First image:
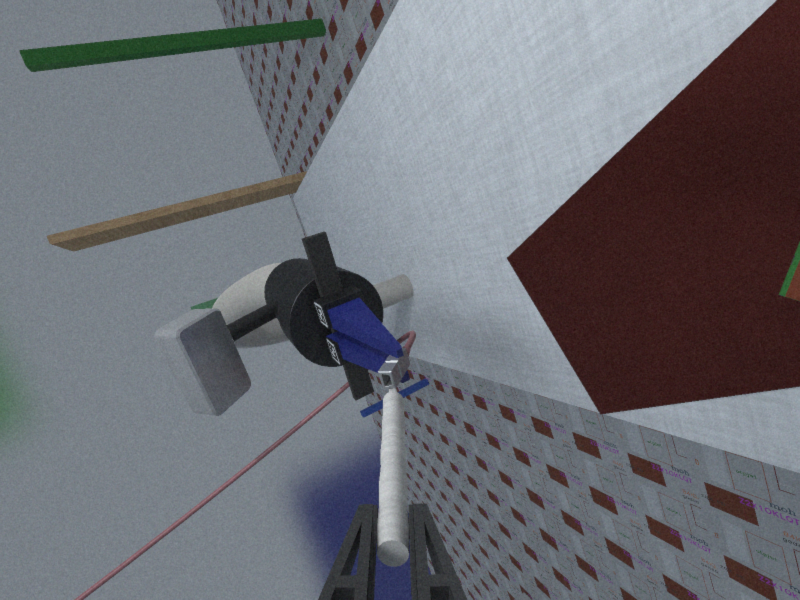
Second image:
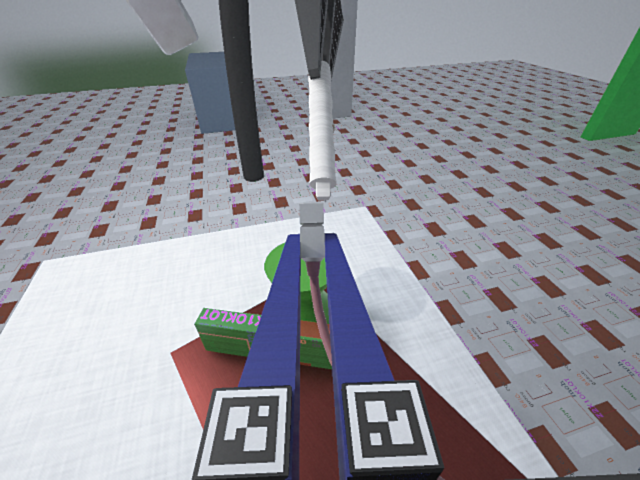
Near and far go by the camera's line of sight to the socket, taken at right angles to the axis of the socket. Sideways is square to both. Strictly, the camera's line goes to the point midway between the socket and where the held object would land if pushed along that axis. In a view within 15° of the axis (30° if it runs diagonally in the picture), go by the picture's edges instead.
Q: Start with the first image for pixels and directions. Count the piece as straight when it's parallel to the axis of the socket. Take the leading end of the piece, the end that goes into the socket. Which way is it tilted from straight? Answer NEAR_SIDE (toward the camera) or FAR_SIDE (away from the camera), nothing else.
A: FAR_SIDE
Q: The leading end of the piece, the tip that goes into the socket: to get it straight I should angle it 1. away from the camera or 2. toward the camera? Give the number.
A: 2
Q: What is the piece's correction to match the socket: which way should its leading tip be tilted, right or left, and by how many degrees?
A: Right, 16 degrees
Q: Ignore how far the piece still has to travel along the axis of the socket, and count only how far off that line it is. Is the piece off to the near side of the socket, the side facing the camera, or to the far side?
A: far
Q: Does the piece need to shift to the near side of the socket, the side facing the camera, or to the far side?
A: near
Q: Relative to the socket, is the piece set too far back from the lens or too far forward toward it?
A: Too far back from the lens, 1.9 mm.
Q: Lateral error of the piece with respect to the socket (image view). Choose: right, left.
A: Right
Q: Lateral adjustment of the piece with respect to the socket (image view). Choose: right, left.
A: Left
